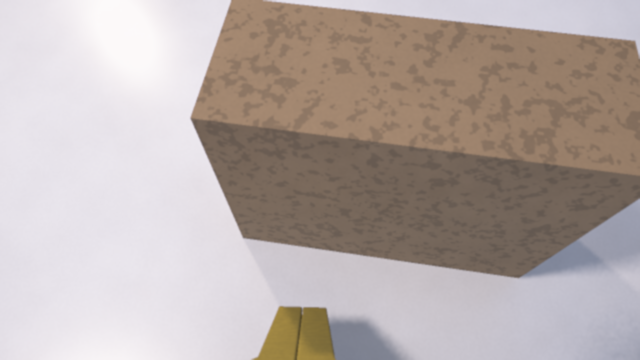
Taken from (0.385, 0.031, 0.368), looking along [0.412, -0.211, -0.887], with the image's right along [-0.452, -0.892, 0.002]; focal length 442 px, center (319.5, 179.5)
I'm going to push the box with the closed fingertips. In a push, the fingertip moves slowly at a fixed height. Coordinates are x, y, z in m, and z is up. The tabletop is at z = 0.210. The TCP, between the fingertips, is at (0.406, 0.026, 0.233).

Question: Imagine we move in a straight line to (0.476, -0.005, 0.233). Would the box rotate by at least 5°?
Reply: Yes.
